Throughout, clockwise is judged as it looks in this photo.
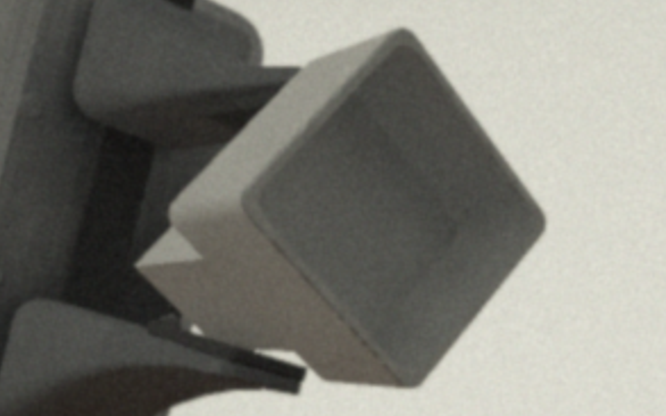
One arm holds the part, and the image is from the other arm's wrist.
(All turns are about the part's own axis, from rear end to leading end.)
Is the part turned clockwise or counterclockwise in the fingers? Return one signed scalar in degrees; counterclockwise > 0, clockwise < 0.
-29
